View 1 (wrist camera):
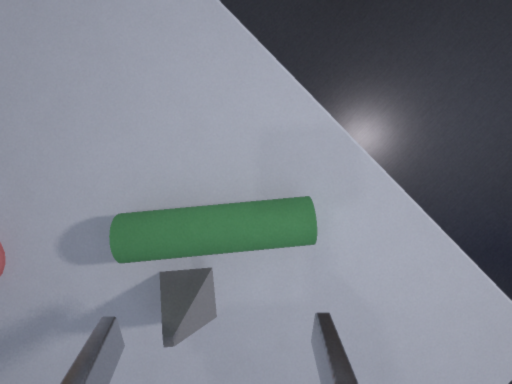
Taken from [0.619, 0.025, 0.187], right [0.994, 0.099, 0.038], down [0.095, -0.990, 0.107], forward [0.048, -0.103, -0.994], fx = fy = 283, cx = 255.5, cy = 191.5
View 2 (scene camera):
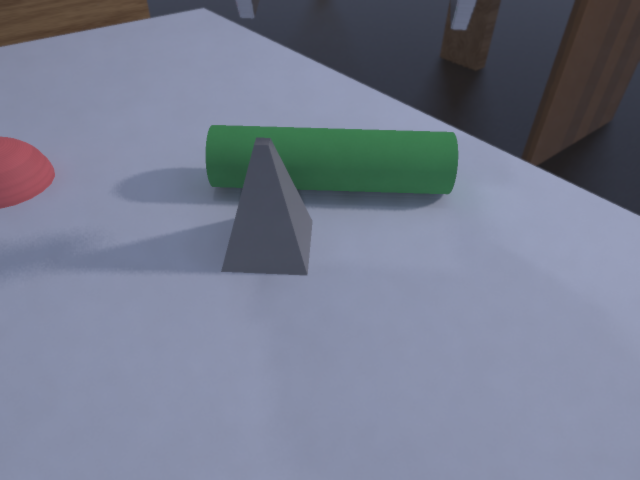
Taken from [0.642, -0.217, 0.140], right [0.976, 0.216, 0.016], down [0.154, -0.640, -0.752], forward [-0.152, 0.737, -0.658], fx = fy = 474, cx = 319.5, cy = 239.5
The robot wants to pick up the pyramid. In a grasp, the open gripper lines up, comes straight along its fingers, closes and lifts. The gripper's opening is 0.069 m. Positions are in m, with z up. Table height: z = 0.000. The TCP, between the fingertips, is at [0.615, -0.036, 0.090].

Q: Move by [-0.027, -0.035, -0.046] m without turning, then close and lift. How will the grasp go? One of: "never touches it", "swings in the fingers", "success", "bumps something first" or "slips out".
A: success

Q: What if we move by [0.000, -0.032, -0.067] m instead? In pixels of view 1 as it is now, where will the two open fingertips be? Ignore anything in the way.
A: [166, 315] and [280, 313]

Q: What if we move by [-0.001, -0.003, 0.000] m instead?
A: [117, 340] and [308, 335]
